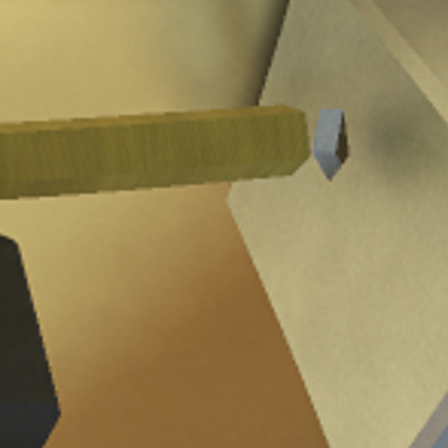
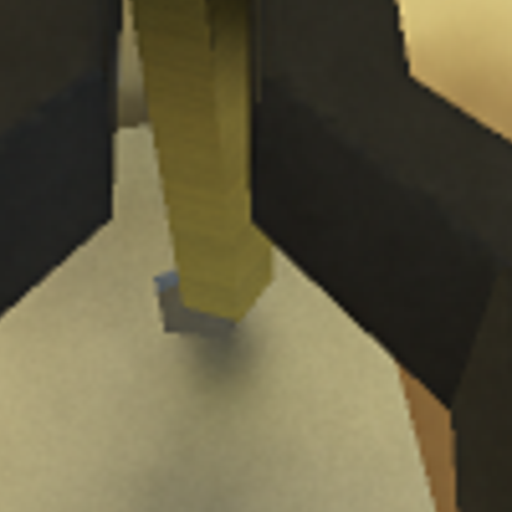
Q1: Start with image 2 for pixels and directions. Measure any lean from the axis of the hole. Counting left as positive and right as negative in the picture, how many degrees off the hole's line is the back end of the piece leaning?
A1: 3°
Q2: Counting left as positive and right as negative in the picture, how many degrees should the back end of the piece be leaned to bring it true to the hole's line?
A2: -3°
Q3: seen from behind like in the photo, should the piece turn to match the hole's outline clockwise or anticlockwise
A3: anticlockwise
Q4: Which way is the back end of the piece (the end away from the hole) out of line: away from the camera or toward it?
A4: Toward it
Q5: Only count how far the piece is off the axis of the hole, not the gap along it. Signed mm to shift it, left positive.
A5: 2.8 mm
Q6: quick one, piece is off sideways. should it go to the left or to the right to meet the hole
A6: to the left
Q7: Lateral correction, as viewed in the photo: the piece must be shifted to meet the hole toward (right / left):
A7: Left
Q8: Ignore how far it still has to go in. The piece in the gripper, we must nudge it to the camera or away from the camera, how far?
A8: Away from the camera, 1.9 mm.
